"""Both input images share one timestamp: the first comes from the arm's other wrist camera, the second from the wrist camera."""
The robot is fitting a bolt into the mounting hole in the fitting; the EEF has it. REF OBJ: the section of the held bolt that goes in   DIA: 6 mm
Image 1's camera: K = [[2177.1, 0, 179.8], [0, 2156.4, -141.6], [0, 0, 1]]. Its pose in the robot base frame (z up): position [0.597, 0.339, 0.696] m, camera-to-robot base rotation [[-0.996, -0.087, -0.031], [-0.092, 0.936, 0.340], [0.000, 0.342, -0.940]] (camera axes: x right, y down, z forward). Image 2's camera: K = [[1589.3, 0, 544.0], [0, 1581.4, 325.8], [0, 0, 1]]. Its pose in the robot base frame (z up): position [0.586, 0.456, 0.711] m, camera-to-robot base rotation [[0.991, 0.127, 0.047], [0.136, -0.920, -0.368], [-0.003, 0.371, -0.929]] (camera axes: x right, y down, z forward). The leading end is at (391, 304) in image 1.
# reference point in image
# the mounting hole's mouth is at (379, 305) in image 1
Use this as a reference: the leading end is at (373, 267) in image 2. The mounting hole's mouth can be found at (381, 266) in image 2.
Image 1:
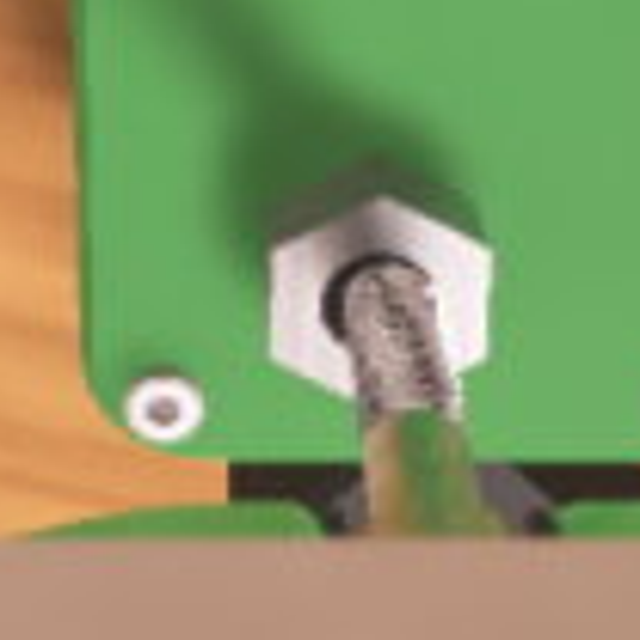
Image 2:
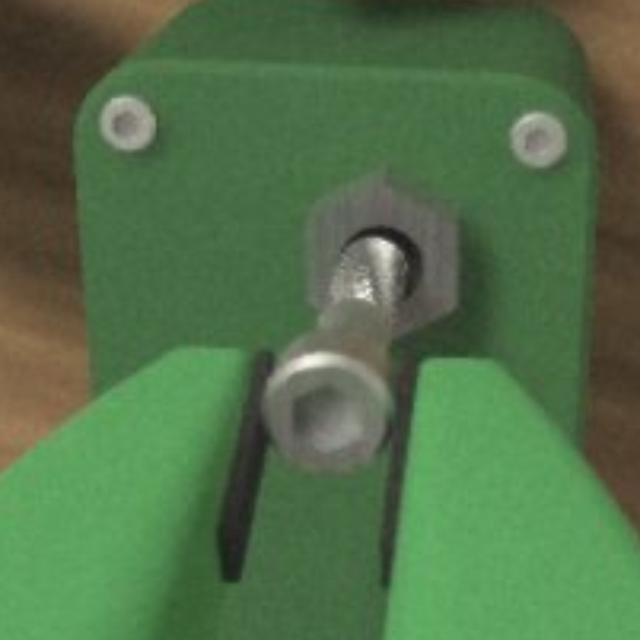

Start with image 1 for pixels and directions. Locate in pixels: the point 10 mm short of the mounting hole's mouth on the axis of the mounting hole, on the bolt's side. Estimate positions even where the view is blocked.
(394, 399)
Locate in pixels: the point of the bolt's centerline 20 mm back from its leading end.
(425, 507)
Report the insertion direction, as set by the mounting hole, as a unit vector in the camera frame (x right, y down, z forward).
[0.00, -0.34, 0.94]
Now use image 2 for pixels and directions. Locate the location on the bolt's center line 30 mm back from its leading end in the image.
(328, 412)
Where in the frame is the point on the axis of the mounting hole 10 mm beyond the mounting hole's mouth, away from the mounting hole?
(369, 307)
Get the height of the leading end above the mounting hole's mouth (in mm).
0.1 mm
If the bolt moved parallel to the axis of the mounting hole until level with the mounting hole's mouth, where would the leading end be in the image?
(373, 267)
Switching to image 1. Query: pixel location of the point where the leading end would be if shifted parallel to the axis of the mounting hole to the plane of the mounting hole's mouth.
(390, 303)
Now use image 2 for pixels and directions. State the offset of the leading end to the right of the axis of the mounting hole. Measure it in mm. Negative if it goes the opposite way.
-0.6
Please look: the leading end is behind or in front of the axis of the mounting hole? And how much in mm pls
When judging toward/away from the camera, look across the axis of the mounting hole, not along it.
behind, 0.3 mm
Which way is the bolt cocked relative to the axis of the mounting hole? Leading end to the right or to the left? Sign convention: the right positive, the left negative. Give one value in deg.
0.0
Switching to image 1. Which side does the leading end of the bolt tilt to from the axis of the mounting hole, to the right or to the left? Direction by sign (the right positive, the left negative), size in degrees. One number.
0.0
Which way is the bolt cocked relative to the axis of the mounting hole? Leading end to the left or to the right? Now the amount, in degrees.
0.0 deg
